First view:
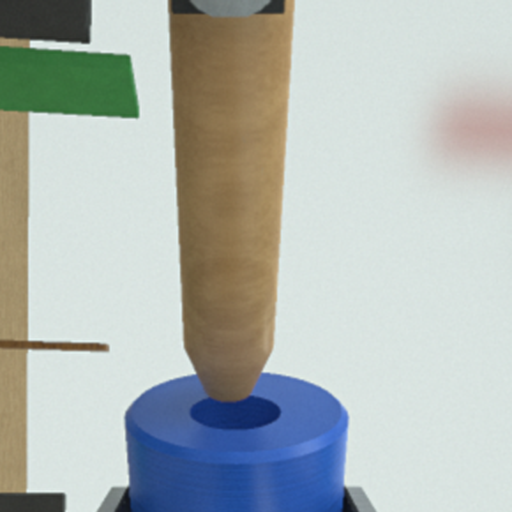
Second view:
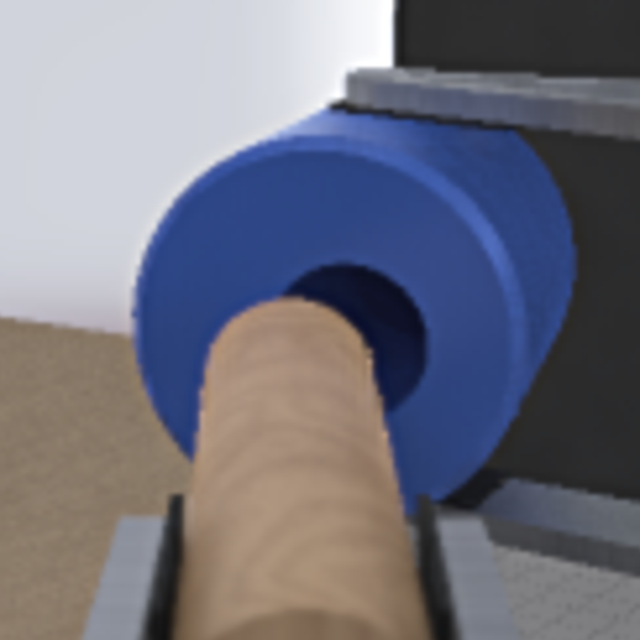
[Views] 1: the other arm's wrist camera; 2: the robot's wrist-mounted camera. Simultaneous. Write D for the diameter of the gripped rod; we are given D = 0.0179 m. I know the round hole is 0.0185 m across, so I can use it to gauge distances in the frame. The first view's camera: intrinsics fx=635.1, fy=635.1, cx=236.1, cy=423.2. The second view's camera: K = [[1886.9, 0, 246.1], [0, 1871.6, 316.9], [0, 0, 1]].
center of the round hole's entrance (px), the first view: [235, 411]
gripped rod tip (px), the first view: [228, 386]
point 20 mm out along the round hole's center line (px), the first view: [235, 313]
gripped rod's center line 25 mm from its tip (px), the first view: [229, 276]
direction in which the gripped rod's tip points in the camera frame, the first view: [-0.01, 0.77, 0.63]
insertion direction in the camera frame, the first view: [0.00, 0.91, 0.41]
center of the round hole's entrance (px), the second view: [347, 343]
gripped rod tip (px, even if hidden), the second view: [288, 355]
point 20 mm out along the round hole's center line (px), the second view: [303, 389]
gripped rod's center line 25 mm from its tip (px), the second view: [290, 418]
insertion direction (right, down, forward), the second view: [0.27, -0.22, 0.94]
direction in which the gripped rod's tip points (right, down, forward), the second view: [0.01, -0.23, 0.97]
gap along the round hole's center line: 3 mm
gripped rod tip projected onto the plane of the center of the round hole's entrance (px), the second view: [294, 349]
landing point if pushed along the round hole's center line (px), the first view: [228, 399]

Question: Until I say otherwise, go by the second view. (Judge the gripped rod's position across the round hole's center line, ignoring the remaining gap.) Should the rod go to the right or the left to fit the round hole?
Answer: It should go to the right.

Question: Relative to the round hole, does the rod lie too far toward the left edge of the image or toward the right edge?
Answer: It lies too far toward the left edge.

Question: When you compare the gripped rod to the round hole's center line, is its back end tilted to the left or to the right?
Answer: right

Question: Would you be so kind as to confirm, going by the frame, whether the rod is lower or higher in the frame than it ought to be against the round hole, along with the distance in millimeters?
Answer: Lower, 1 mm

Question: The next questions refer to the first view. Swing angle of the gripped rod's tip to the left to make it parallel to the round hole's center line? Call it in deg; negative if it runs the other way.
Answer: -1
